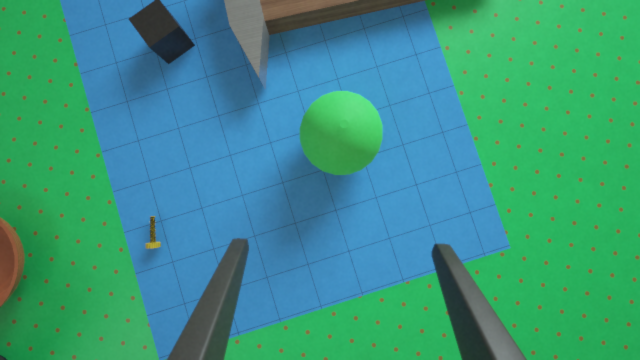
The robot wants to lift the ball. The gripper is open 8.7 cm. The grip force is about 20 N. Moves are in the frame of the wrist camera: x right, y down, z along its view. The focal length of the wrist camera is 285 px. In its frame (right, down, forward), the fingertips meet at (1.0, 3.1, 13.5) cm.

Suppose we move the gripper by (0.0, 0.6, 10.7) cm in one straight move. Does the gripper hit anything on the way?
No

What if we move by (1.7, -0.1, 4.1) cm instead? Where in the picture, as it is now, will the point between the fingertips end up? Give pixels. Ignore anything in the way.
(363, 228)

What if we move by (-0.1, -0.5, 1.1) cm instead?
(337, 231)

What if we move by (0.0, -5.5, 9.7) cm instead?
(331, 150)
